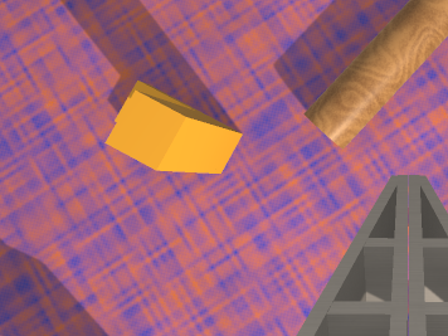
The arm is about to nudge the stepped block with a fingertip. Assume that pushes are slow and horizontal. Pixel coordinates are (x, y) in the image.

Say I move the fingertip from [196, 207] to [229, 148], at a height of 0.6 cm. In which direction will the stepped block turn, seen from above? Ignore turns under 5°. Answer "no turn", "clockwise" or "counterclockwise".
counterclockwise
